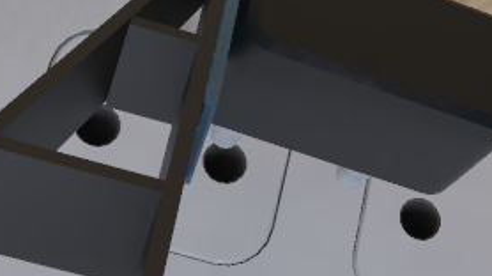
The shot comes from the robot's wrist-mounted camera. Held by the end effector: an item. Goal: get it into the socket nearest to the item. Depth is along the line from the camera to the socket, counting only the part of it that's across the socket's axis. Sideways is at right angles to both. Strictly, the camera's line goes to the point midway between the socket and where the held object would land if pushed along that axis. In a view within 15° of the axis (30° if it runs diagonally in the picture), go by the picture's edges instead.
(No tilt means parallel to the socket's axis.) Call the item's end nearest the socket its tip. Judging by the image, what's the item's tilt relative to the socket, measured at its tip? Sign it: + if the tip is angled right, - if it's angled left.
-4°
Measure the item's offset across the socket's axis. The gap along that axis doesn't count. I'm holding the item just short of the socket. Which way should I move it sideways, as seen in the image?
Left.
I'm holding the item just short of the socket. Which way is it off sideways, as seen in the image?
Right.
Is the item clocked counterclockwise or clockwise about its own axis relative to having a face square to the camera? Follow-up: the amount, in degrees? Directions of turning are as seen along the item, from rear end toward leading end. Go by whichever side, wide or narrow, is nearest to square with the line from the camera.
27° counterclockwise
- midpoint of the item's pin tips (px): (287, 155)
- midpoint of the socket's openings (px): (161, 143)
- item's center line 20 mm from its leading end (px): (337, 100)
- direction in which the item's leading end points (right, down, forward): [-0.41, 0.51, 0.76]
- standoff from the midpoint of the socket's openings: 9.0 mm
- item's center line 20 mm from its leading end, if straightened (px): (327, 98)
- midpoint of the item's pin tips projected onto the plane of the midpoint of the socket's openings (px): (270, 178)
